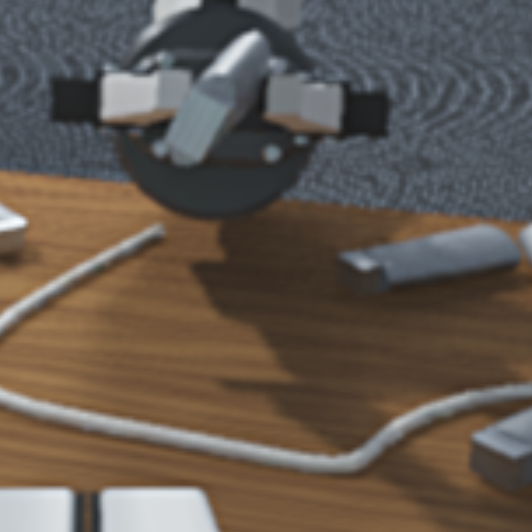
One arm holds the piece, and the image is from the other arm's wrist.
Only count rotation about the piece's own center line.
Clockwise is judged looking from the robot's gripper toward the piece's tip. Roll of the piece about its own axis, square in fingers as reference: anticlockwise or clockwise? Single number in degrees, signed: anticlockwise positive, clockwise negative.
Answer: 26

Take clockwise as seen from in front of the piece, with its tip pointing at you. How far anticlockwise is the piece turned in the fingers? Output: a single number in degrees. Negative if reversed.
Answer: -26

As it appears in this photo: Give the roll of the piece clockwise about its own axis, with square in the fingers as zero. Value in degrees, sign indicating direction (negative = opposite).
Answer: 26

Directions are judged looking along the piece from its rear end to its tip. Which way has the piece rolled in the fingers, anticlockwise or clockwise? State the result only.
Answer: Anticlockwise
